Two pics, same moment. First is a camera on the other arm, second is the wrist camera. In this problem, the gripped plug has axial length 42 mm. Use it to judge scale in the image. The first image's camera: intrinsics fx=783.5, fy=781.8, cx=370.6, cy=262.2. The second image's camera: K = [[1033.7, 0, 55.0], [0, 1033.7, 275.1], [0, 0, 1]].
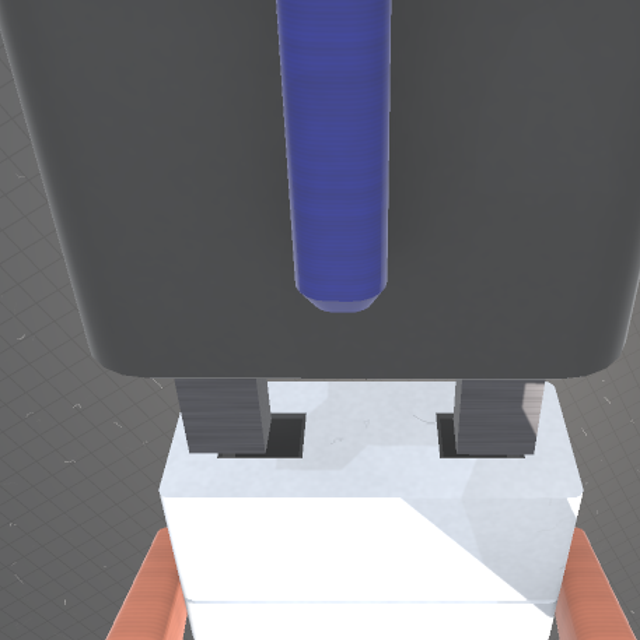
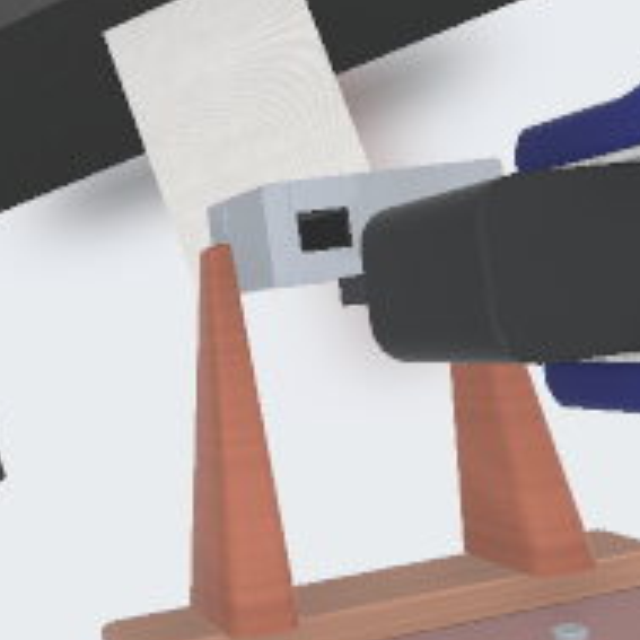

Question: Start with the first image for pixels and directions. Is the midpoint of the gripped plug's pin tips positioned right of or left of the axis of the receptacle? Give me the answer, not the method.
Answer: left

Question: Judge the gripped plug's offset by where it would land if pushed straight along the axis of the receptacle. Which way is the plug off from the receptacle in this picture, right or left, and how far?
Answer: Left, 1 mm

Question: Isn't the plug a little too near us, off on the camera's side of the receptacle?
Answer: Yes

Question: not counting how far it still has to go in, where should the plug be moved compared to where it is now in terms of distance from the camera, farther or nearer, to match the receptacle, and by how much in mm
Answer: farther, 10 mm

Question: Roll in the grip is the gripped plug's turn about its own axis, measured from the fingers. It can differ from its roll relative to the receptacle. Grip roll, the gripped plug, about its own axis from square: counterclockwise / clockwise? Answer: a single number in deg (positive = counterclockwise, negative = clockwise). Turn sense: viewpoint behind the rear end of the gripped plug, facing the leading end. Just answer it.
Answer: 0

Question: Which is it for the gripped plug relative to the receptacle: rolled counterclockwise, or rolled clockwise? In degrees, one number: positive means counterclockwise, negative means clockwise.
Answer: -1

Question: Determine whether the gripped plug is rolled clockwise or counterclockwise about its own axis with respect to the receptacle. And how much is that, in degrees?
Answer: clockwise, 1°

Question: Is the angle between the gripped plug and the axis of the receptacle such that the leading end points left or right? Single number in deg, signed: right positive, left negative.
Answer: 1
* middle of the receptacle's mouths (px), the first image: (371, 434)
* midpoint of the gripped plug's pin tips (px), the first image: (361, 440)
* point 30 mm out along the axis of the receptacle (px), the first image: (371, 173)
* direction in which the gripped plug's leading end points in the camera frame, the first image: [0.01, 0.83, 0.56]
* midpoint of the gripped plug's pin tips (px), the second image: (430, 281)
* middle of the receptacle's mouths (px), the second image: (391, 221)
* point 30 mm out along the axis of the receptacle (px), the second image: (513, 192)
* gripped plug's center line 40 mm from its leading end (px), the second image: (633, 256)
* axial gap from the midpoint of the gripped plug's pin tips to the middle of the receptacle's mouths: 1.0 cm
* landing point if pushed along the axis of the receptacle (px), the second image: (395, 285)
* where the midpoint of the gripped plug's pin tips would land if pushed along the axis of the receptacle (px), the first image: (362, 514)

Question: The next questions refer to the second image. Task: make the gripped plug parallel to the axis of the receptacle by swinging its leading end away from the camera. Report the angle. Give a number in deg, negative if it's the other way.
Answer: -1
